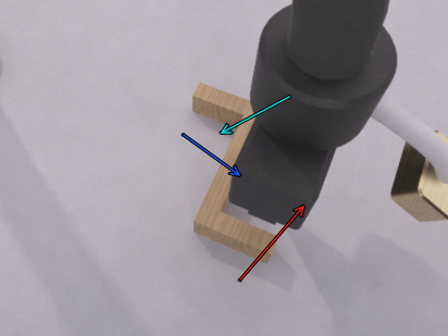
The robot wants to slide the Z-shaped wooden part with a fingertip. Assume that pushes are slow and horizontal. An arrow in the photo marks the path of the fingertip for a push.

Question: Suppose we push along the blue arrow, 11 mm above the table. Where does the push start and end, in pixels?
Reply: From [183, 134] to [239, 174]

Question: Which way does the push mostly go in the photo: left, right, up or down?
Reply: right

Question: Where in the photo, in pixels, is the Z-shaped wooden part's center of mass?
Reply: [231, 167]

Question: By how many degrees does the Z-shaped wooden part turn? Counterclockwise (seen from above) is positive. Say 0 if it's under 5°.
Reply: 0
